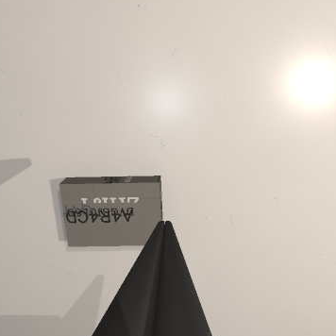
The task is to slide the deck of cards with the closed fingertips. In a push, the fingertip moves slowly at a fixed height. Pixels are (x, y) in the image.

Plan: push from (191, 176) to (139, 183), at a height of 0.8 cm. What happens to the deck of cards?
It slides, and turns counterclockwise by about 10° (seen from above).
